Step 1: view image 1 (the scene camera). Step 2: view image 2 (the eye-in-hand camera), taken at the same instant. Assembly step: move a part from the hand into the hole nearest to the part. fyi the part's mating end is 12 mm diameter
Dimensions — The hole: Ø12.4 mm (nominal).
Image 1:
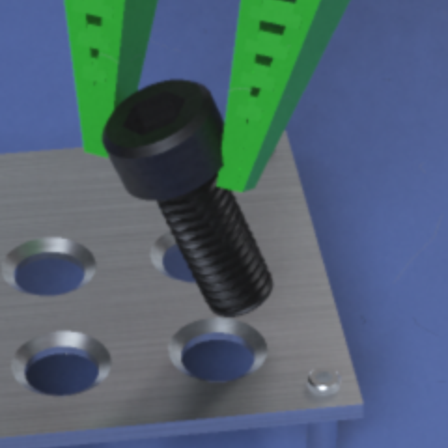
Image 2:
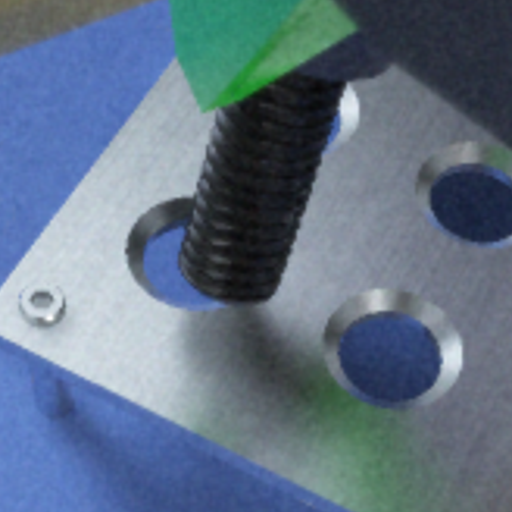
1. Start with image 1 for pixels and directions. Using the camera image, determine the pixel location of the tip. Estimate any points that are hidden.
(241, 294)
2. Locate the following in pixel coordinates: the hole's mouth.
(217, 349)
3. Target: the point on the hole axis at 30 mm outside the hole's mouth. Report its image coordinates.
(217, 202)
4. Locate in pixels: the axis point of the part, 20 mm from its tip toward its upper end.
(198, 204)
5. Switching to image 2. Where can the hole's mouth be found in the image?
(195, 252)
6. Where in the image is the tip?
(228, 275)
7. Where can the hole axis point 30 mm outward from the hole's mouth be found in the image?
(204, 56)
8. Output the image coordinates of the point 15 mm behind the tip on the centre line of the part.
(263, 157)
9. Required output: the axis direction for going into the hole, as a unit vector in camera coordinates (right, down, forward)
[-0.09, 0.40, 0.91]
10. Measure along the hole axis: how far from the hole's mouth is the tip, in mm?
5.9 mm
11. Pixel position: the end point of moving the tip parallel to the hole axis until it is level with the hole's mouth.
(225, 306)
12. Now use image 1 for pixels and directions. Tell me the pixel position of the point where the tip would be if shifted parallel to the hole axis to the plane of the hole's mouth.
(241, 321)
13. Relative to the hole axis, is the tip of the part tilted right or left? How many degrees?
21° right
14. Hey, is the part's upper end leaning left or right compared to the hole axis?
left
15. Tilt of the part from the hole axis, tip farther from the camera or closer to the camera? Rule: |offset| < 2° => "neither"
neither
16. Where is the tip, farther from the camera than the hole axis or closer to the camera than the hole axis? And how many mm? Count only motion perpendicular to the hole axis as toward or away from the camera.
7.2 mm farther
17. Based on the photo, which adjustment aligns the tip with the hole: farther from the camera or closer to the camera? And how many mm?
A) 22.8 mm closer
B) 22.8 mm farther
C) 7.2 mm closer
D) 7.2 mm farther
C
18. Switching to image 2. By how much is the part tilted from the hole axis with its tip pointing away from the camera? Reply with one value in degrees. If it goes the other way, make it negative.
-18
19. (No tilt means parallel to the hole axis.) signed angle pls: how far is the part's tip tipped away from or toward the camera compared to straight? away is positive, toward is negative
-18°
